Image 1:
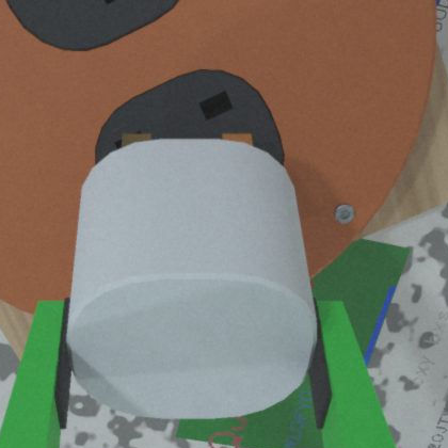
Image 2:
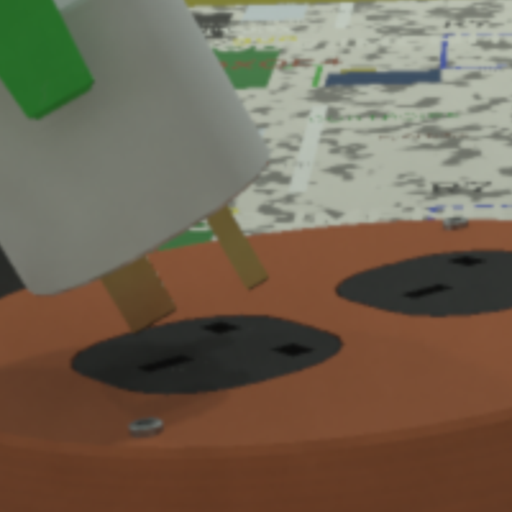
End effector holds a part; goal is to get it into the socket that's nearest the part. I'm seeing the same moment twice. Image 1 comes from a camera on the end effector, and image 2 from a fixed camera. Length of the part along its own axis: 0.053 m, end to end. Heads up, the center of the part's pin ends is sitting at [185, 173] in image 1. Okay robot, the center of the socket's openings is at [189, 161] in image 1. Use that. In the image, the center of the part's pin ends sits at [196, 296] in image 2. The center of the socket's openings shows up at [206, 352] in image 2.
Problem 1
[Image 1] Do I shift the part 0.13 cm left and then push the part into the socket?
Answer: No. That move goes the wrong way. Tilt the part's back end 3 degrees right and 23 degrees closer to the camera, pivoting on its tip. Roll it 25 degrees counterclockwise, as seen from its back end. Move the part 0.13 cm right. Then slide it straight in.
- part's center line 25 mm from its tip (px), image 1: [187, 249]
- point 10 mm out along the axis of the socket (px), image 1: [191, 172]
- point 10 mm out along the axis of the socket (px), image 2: [199, 292]
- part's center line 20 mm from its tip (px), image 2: [133, 191]
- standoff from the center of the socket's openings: 0.90 cm
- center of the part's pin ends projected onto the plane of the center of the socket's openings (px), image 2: [202, 350]
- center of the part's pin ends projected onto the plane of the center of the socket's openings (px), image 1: [184, 163]
